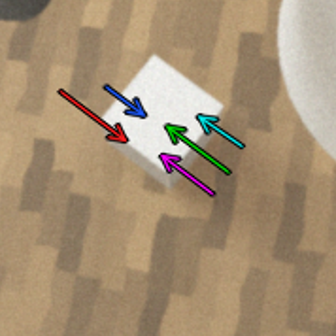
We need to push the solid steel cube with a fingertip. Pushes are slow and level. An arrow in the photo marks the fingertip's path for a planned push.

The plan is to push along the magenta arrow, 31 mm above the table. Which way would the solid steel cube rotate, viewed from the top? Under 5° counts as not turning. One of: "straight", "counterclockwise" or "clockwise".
clockwise
